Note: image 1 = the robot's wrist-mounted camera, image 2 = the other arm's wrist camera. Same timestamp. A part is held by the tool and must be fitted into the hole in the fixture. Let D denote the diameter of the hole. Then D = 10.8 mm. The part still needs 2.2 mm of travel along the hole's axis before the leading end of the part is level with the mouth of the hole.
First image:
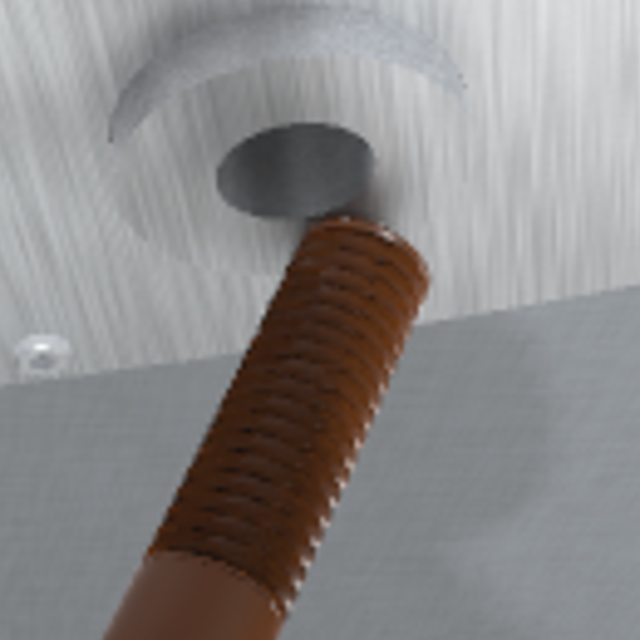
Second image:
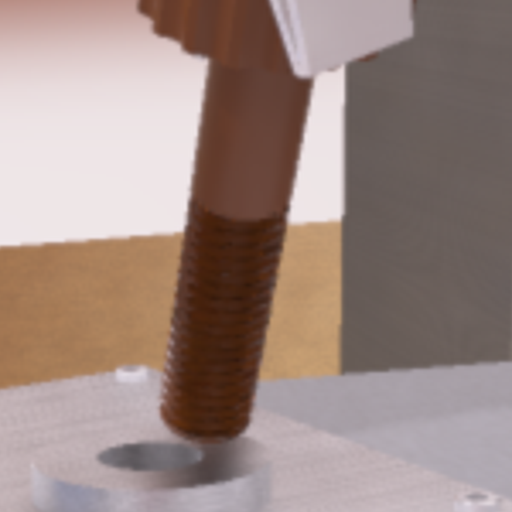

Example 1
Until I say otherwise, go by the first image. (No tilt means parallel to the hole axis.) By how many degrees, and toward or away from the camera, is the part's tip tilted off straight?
8 degrees, away from the camera.
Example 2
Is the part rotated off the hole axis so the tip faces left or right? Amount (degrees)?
right, 26°
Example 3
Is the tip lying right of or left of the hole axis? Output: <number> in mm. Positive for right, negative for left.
+4
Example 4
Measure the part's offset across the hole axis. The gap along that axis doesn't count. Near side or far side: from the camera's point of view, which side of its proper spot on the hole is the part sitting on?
Far side
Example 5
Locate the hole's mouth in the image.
(295, 172)
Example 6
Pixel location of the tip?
(365, 262)
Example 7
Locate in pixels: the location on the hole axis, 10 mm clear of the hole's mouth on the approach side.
(314, 295)
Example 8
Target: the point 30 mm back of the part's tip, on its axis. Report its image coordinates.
(203, 612)
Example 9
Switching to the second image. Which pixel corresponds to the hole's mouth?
(149, 456)
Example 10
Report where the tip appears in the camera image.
(204, 415)
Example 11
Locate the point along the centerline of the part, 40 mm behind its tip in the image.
(257, 90)
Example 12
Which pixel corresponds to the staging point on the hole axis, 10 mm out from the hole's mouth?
(148, 362)
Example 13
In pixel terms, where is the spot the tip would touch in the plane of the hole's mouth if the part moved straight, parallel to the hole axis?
(204, 435)
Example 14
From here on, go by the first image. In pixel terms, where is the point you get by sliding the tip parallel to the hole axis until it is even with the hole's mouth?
(361, 236)
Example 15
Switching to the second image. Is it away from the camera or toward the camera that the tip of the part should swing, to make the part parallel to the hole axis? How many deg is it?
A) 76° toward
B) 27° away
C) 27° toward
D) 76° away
C
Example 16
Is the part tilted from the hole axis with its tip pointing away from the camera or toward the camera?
away
